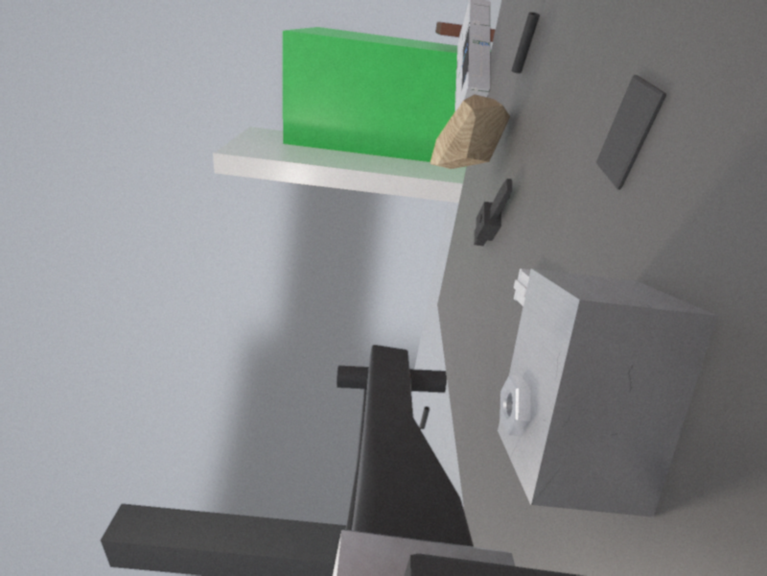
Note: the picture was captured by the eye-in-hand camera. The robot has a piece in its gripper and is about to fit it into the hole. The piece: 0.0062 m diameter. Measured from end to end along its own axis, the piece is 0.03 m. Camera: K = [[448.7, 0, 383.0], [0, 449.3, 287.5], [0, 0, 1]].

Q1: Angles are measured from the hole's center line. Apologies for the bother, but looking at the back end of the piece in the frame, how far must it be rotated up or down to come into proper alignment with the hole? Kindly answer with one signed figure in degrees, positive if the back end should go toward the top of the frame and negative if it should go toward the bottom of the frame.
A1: +3°

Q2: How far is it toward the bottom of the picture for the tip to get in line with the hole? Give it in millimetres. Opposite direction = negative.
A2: +4.2

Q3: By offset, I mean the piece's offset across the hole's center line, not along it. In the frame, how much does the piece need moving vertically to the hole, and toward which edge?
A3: 4.2 mm, toward the bottom edge

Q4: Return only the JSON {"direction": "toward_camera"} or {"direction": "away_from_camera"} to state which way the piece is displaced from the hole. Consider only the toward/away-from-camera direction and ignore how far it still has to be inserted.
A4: {"direction": "away_from_camera"}

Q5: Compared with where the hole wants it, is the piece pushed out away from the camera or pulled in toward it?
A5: Pushed out

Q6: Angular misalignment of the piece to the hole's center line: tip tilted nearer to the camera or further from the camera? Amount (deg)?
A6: 2 degrees nearer

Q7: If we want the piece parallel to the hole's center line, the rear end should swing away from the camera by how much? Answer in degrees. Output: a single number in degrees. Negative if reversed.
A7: -2
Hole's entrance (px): (507, 404)
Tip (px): (444, 381)
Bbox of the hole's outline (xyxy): [503, 392, 511, 416]
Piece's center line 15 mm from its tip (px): (391, 379)
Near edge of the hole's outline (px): (511, 404)
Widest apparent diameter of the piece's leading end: 23 px
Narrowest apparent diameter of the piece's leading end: 3 px
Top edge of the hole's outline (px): (508, 392)
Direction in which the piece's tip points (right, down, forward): [1.00, 0.05, 0.01]
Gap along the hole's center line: 16.4 mm
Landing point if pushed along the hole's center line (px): (503, 388)
